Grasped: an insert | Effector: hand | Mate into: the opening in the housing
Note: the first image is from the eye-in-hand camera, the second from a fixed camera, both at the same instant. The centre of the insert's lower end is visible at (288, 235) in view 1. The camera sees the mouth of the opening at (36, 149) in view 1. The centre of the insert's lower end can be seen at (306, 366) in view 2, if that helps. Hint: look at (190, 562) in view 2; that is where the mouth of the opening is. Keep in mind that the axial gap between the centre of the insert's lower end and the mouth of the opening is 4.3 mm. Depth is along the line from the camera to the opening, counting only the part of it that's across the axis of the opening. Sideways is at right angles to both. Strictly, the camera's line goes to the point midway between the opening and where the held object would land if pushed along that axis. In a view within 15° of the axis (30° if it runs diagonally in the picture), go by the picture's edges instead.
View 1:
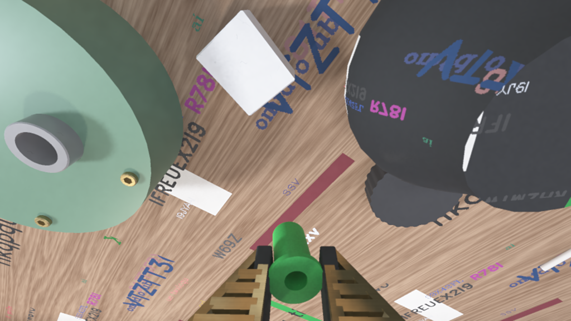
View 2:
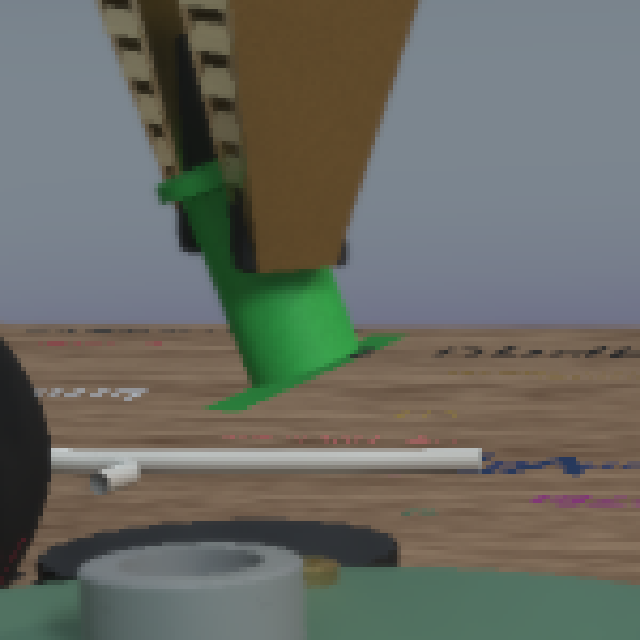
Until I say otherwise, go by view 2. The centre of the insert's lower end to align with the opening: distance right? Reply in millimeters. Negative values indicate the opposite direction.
-12.5
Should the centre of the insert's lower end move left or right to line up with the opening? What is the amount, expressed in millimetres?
Left, 12.5 mm
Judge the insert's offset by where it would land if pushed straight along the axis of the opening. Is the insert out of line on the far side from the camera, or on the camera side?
On the far side from the camera, 94.2 mm.
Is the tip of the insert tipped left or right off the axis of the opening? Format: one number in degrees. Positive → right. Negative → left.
18
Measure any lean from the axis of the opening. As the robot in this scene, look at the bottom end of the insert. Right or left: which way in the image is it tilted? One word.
right
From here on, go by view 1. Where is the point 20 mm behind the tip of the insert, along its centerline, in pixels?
(294, 270)
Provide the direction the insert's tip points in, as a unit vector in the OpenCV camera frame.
[-0.08, -0.26, 0.96]
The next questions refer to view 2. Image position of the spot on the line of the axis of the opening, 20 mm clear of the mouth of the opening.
(179, 342)
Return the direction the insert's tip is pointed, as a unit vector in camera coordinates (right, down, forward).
[0.34, 0.92, 0.20]
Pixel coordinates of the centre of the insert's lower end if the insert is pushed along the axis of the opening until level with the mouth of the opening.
(307, 403)
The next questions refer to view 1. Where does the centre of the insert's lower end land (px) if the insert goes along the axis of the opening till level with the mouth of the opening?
(288, 227)
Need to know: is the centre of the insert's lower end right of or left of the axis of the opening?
Right
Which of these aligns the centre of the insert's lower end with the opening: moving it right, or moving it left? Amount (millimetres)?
Left, 92.2 mm
